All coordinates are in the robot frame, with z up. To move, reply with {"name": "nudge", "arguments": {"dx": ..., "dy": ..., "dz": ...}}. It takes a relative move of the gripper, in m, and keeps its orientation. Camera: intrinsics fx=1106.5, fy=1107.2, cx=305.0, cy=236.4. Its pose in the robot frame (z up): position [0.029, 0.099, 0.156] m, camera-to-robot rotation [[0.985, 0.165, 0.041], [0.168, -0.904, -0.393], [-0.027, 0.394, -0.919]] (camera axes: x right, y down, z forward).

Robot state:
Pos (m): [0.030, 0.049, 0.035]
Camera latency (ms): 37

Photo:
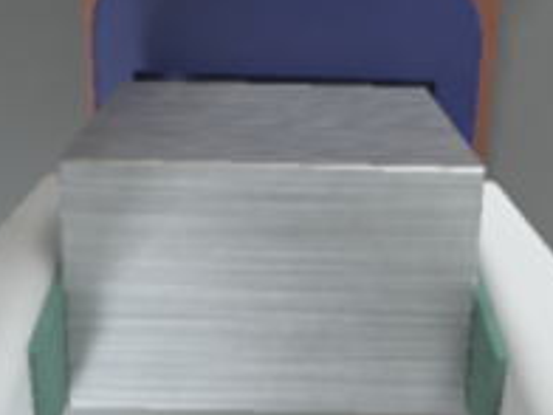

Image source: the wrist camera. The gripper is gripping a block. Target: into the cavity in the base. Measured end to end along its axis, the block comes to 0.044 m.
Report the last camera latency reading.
37 ms

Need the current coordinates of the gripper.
[0.030, 0.049, 0.035]

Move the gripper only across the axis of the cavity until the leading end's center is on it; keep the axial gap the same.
{"name": "nudge", "arguments": {"dx": 0.001, "dy": 0.000, "dz": 0.000}}

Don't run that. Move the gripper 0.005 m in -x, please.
{"name": "nudge", "arguments": {"dx": -0.005, "dy": 0.000, "dz": 0.000}}
